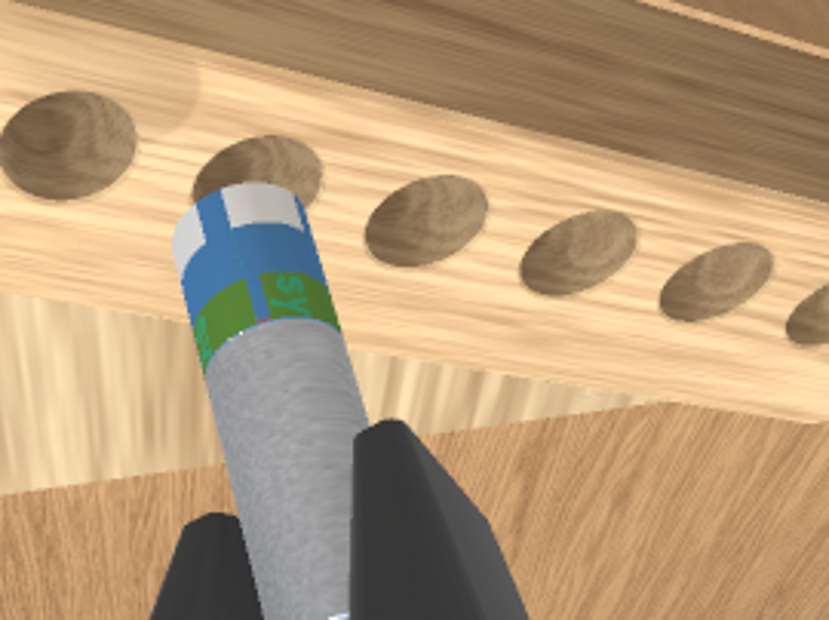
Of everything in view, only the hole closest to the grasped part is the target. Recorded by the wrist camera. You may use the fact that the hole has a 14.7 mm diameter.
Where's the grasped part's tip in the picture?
(238, 230)

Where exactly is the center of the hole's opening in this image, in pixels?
(258, 190)

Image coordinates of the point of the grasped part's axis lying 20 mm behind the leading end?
(280, 384)

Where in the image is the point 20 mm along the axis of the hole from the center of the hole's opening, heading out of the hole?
(294, 327)

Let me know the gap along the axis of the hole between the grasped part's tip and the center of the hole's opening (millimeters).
11.5

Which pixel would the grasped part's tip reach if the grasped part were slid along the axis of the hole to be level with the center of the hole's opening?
(218, 151)

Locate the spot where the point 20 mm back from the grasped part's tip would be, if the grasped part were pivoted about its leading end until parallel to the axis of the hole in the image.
(276, 381)

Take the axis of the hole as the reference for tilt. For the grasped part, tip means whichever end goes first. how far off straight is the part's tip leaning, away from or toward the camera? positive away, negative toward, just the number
-2°

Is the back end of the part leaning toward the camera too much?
No

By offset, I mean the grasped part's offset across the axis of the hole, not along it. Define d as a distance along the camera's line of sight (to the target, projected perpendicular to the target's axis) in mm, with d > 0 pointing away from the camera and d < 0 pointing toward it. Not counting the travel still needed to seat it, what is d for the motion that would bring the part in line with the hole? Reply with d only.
7.2

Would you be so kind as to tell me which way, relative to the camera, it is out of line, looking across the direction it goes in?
Toward the camera

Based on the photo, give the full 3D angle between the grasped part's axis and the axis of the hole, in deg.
2
